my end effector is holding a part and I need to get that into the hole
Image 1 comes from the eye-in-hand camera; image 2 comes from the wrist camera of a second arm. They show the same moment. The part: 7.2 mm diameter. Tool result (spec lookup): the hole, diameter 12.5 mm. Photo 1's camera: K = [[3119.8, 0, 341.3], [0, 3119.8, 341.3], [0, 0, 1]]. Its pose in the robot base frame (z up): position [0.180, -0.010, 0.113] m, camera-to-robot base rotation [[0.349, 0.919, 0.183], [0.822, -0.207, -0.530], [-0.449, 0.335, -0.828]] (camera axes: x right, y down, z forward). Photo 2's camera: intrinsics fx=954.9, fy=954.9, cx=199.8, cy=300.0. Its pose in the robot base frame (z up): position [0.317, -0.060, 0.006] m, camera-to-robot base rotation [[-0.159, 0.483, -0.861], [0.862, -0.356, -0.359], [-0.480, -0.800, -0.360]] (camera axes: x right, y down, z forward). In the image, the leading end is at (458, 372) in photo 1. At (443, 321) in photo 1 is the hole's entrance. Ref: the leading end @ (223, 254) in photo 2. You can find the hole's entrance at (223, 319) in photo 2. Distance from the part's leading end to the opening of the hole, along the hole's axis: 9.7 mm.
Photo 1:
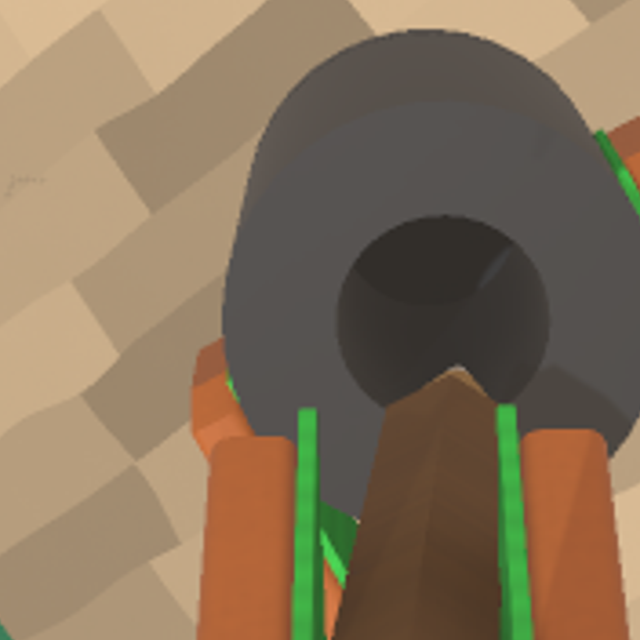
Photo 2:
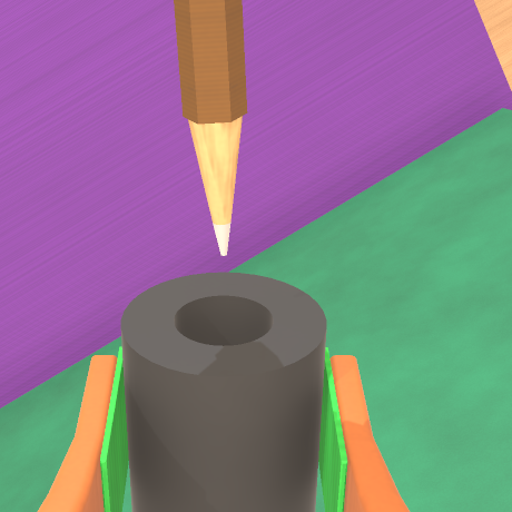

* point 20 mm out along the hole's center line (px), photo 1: (453, 394)
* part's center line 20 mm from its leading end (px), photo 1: (446, 457)
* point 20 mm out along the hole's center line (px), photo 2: (223, 170)
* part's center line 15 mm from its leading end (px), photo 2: (216, 133)
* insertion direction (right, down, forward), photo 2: [0.01, 0.87, 0.49]
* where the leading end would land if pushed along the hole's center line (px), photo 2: (223, 324)
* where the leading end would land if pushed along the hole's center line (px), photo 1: (453, 338)
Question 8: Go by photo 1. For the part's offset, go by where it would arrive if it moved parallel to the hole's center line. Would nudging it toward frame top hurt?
No
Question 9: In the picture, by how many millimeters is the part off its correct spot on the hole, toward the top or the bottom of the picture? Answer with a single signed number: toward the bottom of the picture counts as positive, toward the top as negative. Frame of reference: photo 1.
+1.0 mm
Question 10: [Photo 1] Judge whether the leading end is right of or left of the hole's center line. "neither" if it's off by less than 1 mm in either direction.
neither
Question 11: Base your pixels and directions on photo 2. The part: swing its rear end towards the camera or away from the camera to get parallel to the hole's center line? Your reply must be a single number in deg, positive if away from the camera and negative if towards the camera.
-2
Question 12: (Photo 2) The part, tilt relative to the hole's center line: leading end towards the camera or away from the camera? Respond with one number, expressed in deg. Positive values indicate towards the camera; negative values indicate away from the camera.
2
